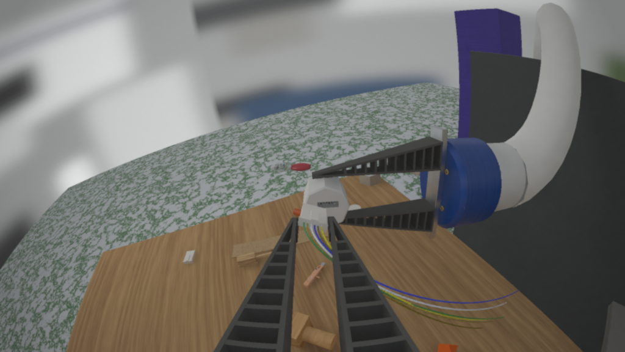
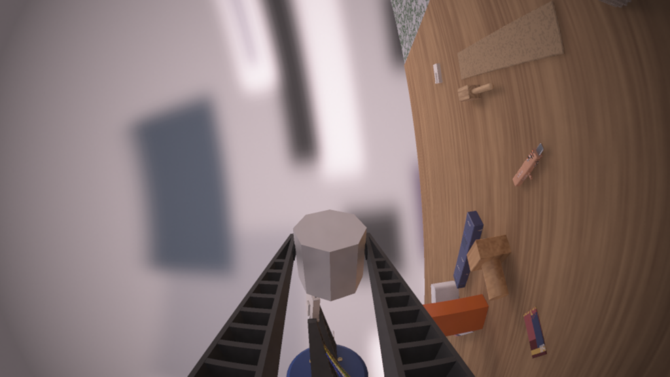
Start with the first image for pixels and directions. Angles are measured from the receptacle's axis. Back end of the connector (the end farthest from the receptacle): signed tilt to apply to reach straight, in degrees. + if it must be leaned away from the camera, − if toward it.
5°

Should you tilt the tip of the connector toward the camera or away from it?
toward

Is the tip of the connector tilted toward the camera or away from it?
away

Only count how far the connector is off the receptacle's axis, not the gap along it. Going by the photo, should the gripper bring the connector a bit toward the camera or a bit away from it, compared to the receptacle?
A bit away from the camera, 8 mm.

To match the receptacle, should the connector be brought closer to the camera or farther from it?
Farther

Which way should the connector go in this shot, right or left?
It should go right.

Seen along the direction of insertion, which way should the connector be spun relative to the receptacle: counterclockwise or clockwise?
It should be spun counterclockwise.

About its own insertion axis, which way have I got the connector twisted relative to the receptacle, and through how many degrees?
Clockwise, through 19 degrees.

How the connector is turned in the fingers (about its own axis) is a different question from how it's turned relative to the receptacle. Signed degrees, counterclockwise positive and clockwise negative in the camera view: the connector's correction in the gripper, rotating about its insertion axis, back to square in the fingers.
17°

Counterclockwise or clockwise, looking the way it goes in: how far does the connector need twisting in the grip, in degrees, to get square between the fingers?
counterclockwise, 17 degrees
